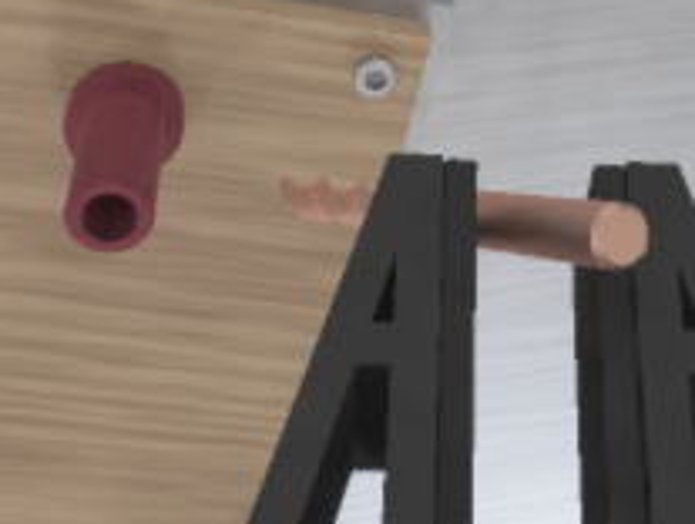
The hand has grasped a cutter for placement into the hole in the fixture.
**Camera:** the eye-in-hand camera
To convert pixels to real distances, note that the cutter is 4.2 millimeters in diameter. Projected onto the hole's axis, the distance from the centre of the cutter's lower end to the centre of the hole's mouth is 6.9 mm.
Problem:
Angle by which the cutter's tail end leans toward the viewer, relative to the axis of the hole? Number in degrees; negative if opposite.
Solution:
31
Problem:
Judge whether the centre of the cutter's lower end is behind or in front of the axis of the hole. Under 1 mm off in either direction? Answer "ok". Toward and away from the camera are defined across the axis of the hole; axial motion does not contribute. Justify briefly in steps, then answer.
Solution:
Leading end at (294,195), hole at (109,218)
Gap along the axis ≈ 6.9 mm
Pushed straight in, it lands at (293,157)
Its miss has a component of 65.7 px toward the viewer
Scale that way ≈ 8.49 px/mm
Offset = 65.7 / 8.49 = 7.7 mm
Final answer: in front
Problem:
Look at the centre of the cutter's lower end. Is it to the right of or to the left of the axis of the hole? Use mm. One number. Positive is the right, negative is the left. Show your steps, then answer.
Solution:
Leading end at (294,195), hole at (109,218)
Gap along the axis ≈ 6.9 mm
Pushed straight in, it lands at (293,157)
Its miss has a component of 179.9 px to the right
Scale that way ≈ 10.14 px/mm
Offset = 179.9 / 10.14 = 17.7 mm
Final answer: 17.7
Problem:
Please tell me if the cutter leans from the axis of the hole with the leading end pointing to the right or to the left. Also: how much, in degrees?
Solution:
15° left
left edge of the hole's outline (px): (79,217)
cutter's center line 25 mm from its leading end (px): (387,207)
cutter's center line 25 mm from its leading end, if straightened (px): (298,363)
